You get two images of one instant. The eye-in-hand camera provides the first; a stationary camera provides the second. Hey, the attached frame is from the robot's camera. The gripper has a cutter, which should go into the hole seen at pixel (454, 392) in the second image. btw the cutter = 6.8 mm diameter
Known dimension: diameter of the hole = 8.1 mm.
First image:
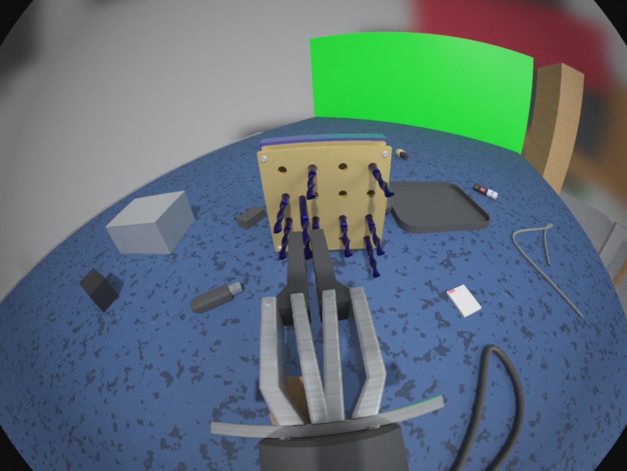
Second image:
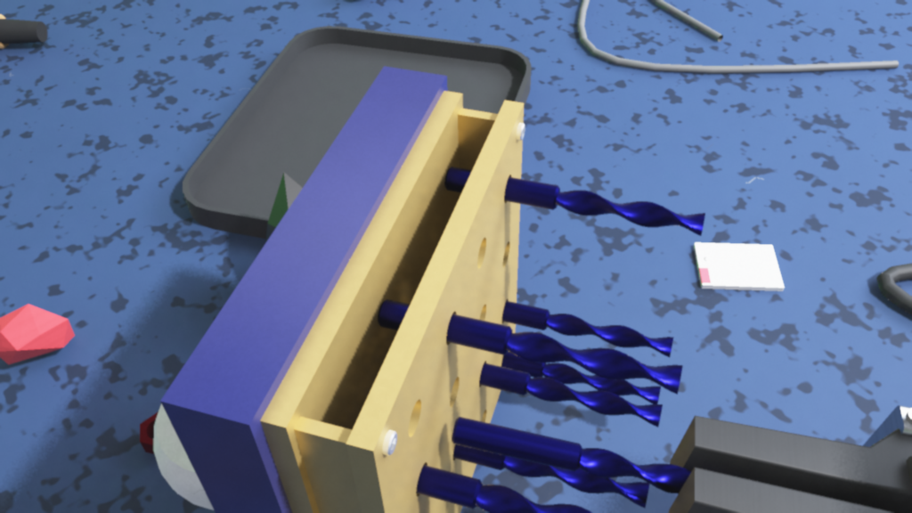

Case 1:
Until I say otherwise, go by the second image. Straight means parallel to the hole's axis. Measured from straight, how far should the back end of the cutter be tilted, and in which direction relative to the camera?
8.4°, toward the camera
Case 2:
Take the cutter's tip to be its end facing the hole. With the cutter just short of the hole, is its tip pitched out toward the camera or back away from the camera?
Out toward the camera
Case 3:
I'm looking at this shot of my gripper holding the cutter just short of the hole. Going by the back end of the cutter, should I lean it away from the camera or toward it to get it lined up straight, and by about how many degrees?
Toward the camera, 8.4°
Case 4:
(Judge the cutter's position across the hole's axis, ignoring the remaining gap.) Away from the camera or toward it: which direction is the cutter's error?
Toward the camera.
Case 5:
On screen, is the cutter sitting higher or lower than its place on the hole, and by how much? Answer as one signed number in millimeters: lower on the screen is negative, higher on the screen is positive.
-9 mm
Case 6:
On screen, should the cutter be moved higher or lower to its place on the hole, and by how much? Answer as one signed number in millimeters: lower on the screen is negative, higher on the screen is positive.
+9 mm
